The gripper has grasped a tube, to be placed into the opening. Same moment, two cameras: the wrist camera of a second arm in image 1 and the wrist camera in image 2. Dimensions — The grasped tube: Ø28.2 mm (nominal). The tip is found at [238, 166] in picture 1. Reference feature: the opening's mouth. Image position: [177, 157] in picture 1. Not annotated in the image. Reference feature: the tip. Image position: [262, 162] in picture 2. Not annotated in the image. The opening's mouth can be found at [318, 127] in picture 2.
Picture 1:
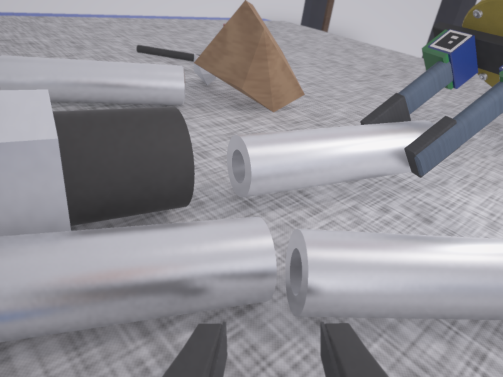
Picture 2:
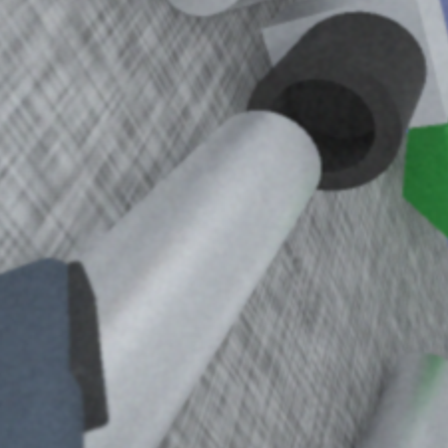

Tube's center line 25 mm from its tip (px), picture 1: [286, 160]
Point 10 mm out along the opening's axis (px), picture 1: [199, 155]
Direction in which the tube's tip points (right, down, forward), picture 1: [-0.91, 0.13, -0.40]
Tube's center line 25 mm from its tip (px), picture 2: [225, 207]
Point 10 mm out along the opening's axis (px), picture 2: [308, 142]
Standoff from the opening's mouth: 27.3 mm
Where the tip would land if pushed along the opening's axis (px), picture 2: [294, 118]
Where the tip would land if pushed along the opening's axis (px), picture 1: [179, 173]
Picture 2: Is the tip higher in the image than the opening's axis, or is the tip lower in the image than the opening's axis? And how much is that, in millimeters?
0.5 mm higher
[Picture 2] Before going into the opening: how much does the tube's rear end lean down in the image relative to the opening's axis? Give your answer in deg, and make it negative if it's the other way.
-4
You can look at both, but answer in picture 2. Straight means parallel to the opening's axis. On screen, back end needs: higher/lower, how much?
Lower, 4°
